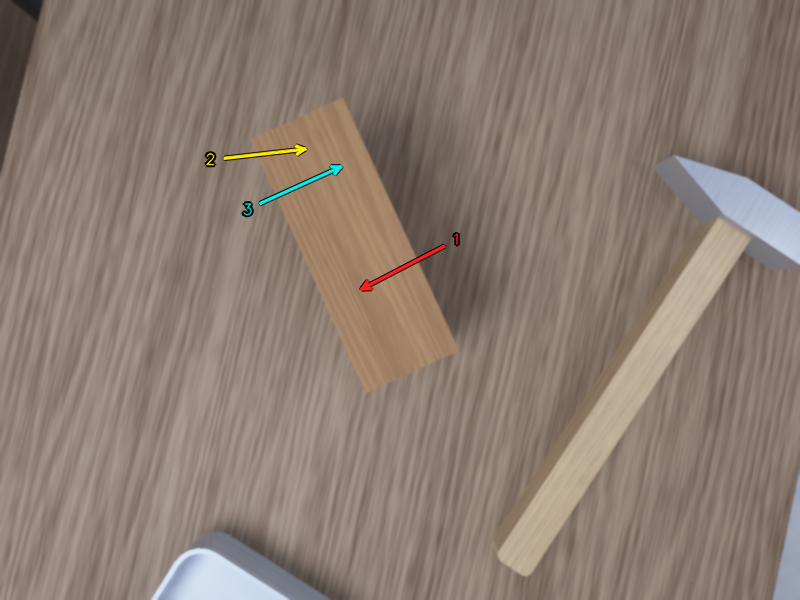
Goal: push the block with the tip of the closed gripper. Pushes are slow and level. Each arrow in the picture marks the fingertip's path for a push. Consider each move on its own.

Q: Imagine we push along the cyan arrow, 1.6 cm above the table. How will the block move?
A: It slides, and turns clockwise by about 25° (seen from above).

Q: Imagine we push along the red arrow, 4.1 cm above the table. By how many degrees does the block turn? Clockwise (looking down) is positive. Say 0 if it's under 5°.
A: 34
